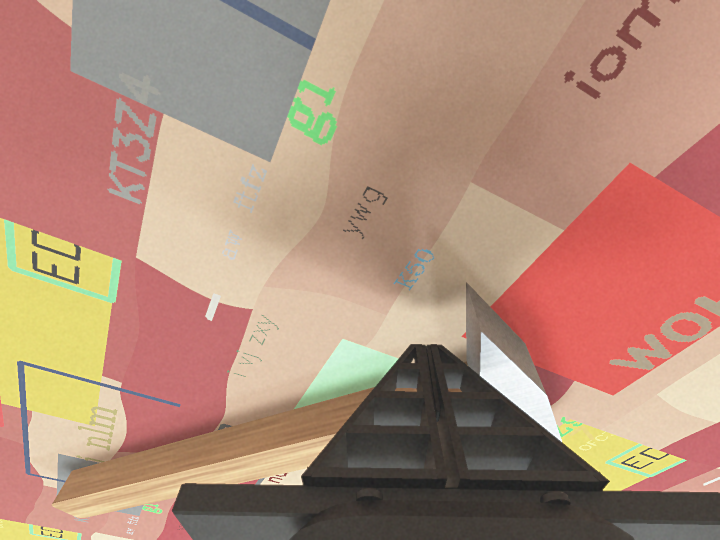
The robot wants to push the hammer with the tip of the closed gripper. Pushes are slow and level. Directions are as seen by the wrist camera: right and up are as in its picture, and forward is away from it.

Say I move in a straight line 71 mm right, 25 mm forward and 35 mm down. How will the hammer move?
It slides, and turns clockwise by about 60° (seen from above).

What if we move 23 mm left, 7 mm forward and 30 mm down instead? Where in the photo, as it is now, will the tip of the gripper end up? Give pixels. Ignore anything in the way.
(351, 437)

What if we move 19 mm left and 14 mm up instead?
(362, 304)
